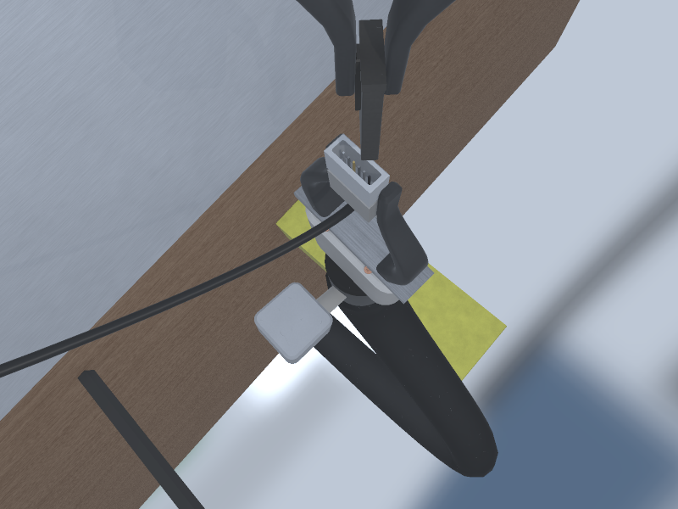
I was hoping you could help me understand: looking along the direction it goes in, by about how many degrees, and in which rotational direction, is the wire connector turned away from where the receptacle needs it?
43° clockwise
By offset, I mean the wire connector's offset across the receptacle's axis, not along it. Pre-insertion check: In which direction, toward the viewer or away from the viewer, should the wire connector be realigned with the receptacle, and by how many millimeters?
Toward the viewer, 1 mm
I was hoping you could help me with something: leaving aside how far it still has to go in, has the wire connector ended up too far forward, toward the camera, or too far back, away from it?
back
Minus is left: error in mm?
4 mm
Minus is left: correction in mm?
-4 mm
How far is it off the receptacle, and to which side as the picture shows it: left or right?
4 mm to the right
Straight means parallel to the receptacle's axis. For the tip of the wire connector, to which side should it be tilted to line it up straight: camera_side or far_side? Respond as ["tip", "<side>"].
["tip", "far_side"]
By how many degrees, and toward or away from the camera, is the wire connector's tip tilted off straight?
6 degrees, toward the camera.
